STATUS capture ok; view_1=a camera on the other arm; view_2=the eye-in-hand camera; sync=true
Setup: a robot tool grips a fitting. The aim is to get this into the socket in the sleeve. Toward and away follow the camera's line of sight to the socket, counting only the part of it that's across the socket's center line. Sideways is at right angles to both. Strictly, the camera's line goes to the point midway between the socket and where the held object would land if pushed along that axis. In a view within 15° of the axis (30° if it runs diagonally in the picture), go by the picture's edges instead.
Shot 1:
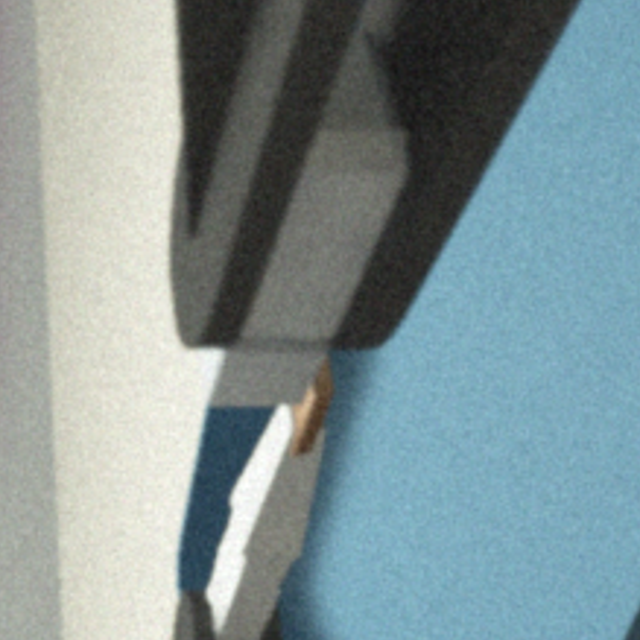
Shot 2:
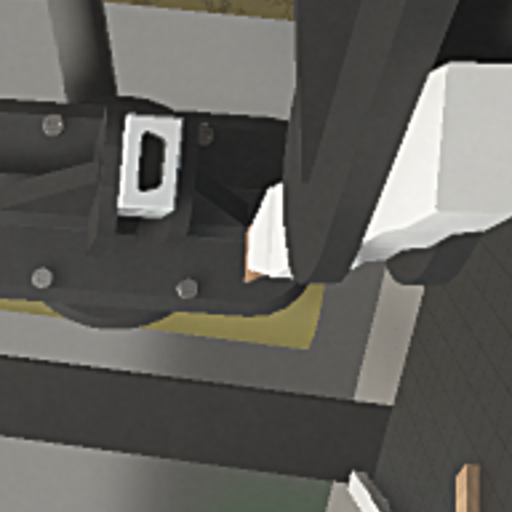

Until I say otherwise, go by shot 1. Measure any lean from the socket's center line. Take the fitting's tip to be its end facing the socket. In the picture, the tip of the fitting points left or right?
left
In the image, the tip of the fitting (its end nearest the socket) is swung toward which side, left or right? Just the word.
left
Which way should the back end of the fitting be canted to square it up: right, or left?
It should be canted left.
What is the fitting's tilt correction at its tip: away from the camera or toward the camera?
The tip needs 4° toward the camera.
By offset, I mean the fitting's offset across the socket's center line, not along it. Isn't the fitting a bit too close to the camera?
No
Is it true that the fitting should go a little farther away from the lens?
No
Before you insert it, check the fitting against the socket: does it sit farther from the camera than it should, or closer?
Farther
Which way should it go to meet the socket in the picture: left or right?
Left
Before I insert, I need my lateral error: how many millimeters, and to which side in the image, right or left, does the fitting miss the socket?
6.7 mm, right
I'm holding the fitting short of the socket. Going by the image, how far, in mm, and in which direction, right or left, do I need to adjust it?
6.7 mm, left
